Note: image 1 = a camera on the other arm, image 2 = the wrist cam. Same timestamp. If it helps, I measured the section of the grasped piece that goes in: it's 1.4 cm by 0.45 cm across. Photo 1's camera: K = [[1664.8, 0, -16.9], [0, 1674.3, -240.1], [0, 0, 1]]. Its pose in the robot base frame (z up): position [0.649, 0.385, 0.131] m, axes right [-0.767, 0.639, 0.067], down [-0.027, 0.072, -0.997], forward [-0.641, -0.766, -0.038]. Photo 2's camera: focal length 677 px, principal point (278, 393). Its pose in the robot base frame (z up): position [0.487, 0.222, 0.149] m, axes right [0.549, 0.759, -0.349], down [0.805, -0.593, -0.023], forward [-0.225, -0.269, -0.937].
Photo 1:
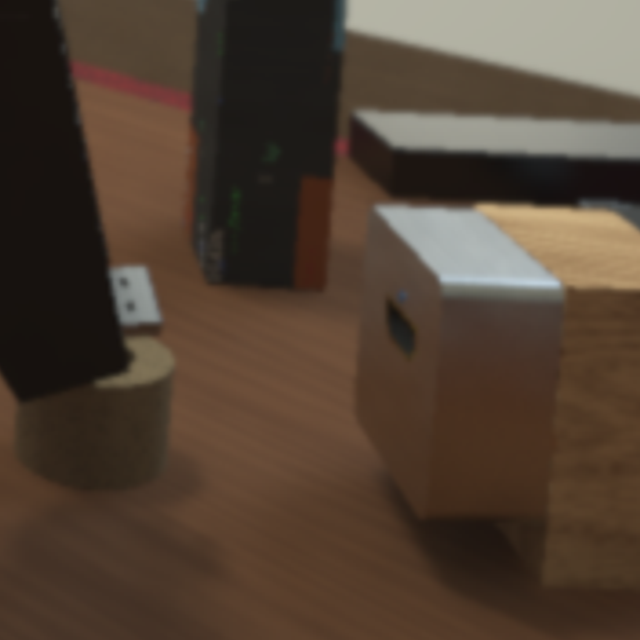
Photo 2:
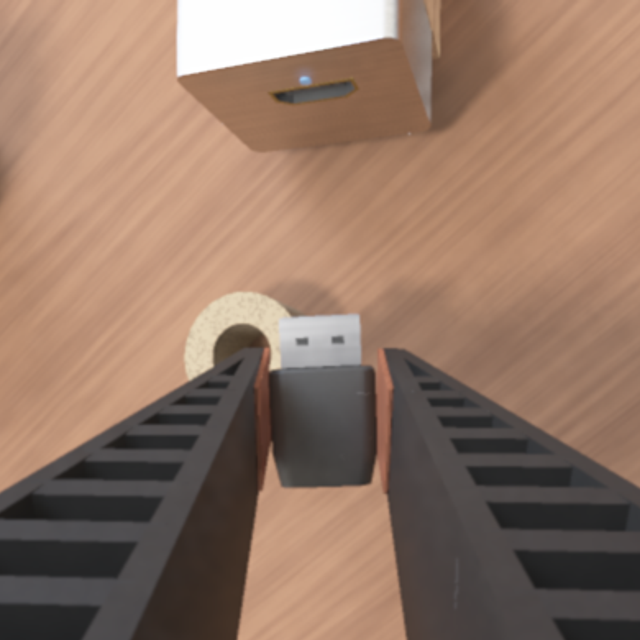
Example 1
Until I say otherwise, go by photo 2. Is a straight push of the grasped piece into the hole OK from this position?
Not yet. Tilt the grasped piece's rear end 3 deg to the left and 6 deg nearer to the camera, pivoting on its tip. Roll it 17 deg anticlockwise, as seen from its rear end. Shift the grasped piece 1.1 mm to the left and 3.5 mm further from the camera. Then push it straight in.
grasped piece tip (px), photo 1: (153, 304)
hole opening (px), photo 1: (400, 329)
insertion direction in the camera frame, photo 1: [1.00, 0.06, 0.06]
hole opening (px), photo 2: (314, 93)
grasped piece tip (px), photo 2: (318, 316)
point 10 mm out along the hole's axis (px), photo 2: (314, 147)
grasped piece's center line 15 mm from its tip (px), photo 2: (322, 400)
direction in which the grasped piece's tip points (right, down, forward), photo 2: [-0.05, -1.00, -0.07]
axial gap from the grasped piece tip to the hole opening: 41.5 mm
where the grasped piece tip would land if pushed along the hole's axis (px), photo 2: (321, 84)
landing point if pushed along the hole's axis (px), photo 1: (405, 316)
